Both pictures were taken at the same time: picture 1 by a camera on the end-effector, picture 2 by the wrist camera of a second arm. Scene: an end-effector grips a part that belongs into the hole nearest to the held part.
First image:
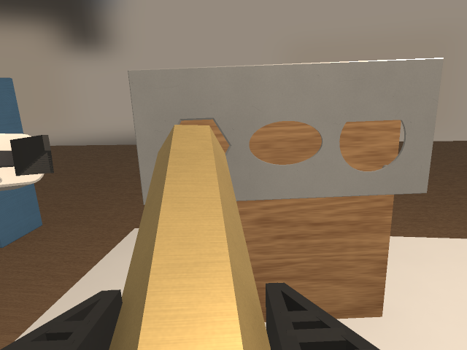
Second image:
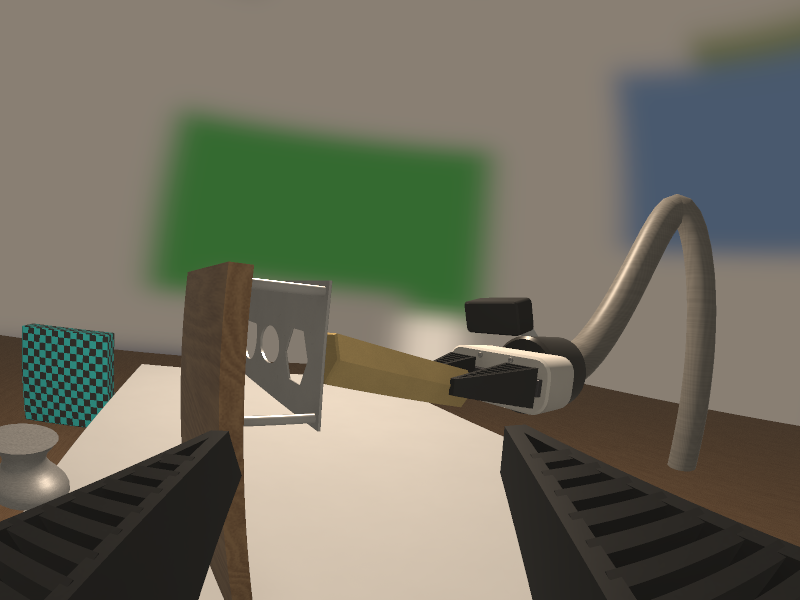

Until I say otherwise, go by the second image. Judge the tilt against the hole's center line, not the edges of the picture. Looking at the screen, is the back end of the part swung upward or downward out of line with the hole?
downward
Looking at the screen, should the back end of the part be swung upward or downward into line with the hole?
upward
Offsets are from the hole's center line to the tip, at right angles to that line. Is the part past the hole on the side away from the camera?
No
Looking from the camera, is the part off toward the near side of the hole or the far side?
Near side
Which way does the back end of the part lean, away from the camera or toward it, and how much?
Away from the camera, 7 degrees.
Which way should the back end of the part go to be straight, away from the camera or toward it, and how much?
Toward the camera, 7 degrees.
